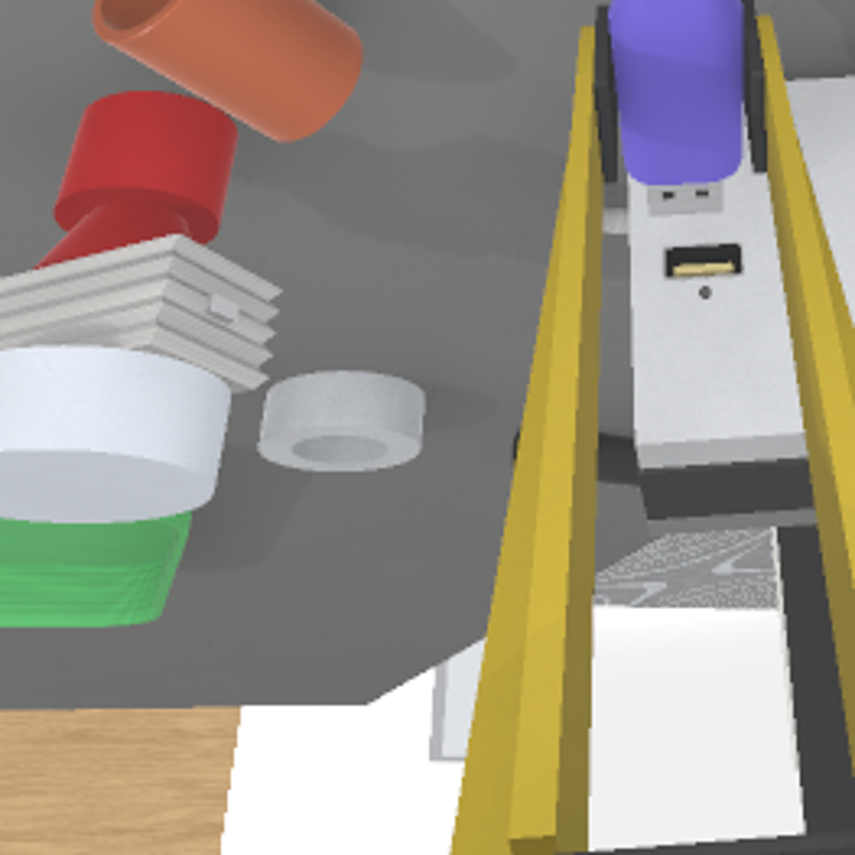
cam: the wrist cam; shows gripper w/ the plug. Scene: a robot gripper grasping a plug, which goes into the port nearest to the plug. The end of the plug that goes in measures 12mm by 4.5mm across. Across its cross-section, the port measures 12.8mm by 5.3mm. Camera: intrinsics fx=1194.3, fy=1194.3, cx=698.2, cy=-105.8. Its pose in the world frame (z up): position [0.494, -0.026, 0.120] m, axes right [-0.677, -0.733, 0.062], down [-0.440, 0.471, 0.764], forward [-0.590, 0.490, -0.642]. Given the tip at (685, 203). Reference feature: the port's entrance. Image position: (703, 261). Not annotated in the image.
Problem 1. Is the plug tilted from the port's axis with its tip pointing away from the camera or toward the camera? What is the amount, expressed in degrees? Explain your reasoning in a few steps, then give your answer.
If it were straight, the plug would be seen about 26° from end-on
It's seen about 34° from end-on
Its back end leans 34 - 26 = 8° away from the camera, so its tip points toward the camera
Answer: Toward, 8 deg

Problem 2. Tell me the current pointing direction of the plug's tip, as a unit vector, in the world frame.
[-0.74, 0.66, 0.15]

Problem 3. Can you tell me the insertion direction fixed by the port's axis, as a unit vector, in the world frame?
[-0.75, 0.66, 0.00]

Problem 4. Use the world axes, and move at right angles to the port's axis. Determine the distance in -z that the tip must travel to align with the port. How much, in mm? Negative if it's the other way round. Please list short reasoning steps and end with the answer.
Move right ≈ 2.3 mm, along [-0.66, -0.75, 0.01]
Move away from the camera ≈ -5.0 mm, along [-0.01, -0.01, -1.00]
z: 2.3 × 0.01 + -5.0 × -1.0 = 5.0 mm
Answer: -5.0

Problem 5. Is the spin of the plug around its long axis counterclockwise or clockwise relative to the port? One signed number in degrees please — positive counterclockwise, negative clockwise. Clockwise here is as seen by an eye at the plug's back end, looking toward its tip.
0

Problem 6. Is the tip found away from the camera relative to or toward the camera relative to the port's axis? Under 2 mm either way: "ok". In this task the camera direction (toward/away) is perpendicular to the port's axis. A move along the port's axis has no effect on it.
Away

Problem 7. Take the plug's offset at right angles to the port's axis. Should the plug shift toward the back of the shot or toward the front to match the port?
Toward the front

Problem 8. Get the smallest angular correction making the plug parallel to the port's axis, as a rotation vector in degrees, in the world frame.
[-6, -6, 0]
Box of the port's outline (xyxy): [663, 243, 742, 279]
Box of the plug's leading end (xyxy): [647, 188, 723, 217]
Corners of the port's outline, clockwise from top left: (663, 248), (740, 243), (742, 273), (665, 279)
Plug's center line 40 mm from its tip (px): (677, 37)
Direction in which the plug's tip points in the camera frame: [0.02, 0.75, 0.66]
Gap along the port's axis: 11.5 mm
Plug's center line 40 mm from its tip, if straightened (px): (677, 71)
